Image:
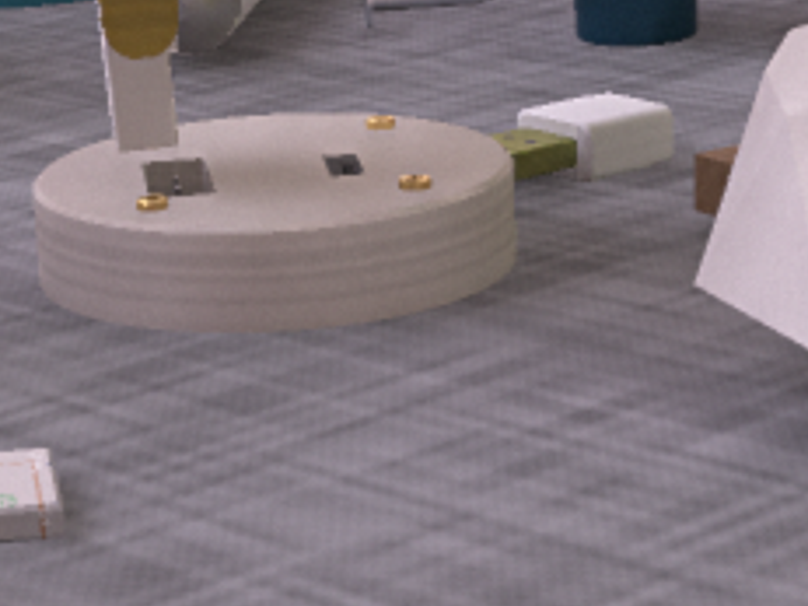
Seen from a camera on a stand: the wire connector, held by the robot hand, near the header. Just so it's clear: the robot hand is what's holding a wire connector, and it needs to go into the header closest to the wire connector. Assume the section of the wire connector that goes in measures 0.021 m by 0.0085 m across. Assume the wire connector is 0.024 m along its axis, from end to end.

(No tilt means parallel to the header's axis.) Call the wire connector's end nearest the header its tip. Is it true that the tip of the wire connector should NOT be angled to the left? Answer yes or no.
no

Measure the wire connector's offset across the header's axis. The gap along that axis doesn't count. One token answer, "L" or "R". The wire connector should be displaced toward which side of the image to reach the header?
R

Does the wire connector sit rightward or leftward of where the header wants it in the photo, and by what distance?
Leftward, 4.2 mm

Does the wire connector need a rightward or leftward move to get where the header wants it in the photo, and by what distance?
Rightward, 4.2 mm

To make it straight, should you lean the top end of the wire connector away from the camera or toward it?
away

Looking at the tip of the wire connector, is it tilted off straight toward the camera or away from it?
Away

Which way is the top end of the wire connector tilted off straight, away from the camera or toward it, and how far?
Toward the camera, 7 degrees
